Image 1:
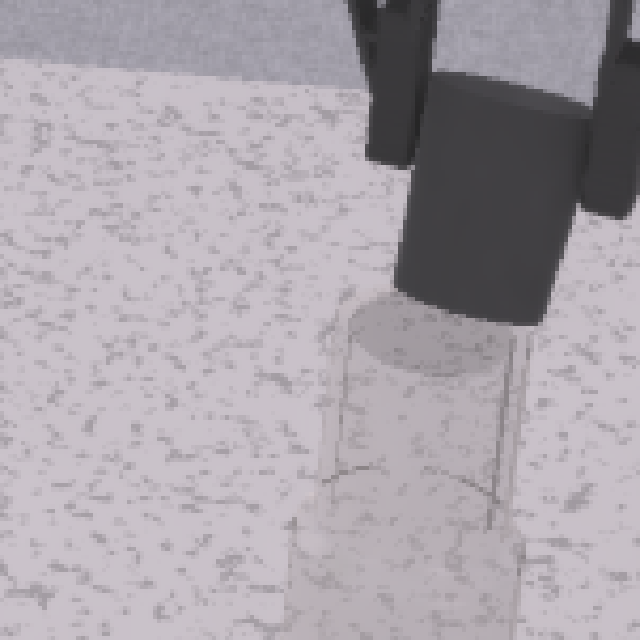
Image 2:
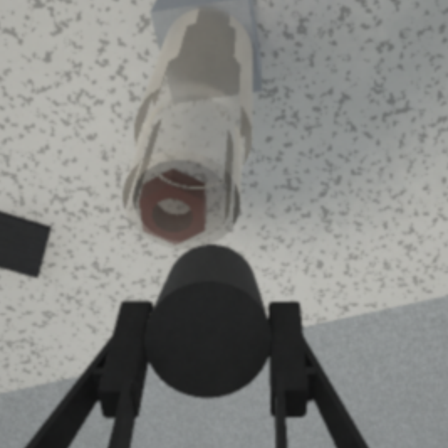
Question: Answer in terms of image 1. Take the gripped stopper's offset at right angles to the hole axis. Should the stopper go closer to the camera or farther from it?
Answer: Farther
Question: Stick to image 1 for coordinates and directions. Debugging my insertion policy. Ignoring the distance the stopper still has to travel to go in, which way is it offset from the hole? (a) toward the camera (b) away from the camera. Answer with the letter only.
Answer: a
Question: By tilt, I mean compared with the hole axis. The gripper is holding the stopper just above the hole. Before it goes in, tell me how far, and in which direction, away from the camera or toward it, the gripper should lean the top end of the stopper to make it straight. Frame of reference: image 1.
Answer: 19 degrees, toward the camera
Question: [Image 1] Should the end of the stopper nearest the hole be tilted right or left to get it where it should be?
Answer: right
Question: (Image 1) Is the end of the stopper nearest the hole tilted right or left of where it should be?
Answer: left
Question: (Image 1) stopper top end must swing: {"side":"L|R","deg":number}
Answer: {"side":"L","deg":7}
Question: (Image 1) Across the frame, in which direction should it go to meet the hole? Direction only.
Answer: left
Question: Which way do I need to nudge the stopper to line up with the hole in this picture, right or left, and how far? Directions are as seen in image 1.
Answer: Left, 5.3 mm
